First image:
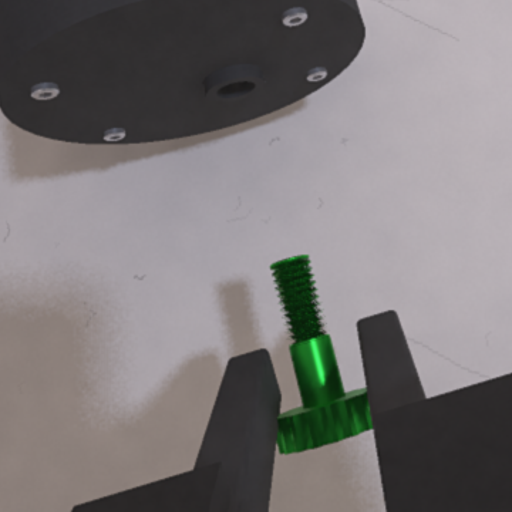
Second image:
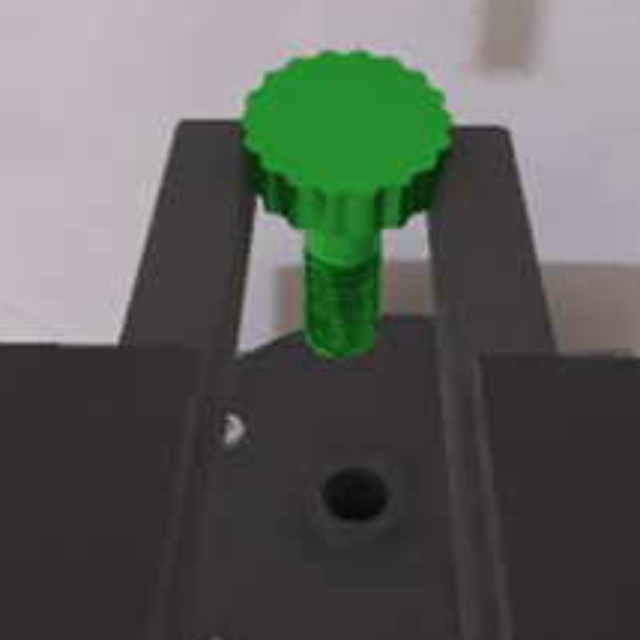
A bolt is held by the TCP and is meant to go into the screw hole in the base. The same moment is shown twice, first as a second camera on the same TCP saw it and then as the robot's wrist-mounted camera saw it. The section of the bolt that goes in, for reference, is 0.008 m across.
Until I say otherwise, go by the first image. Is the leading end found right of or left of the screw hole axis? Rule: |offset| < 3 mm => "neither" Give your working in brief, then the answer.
Leading end at (289, 260), screw hole at (235, 89)
Gap along the axis ≈ 36.7 mm
Pushed straight in, it lands at (244, 81)
Its miss has a component of 10.4 px right
Scale that way ≈ 4.92 px/mm
Offset = 10.4 / 4.92 = 2.1 mm
=> neither

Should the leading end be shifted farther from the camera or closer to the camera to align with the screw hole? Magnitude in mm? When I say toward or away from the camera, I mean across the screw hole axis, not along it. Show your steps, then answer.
The first image: leading end at (289, 260), screw hole at (235, 89)
The second image: leading end at (340, 329), screw hole at (355, 493)
Let g be the gap along the axis, d the offset away from the first image's camera, and s the offset to the right in the first image
s ≈ 2.1 mm
In the first image it looks 33.2 mm out along the axis: 0.93 g + 0.36 d = 33.2
In the second image it looks 16.9 mm out along the axis: 0.53 g + 0.85 d + 0.07 s = 16.9
Solving: g = 37.0 mm, d = -3.4 mm
=> farther, 3.4 mm
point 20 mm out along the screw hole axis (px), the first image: (258, 181)
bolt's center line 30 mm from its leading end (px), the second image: (346, 125)
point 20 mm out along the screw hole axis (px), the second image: (359, 400)
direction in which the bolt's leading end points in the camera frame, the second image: [-0.01, 0.69, 0.73]
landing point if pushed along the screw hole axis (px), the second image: (335, 514)

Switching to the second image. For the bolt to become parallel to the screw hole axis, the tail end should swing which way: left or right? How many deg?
0 degrees
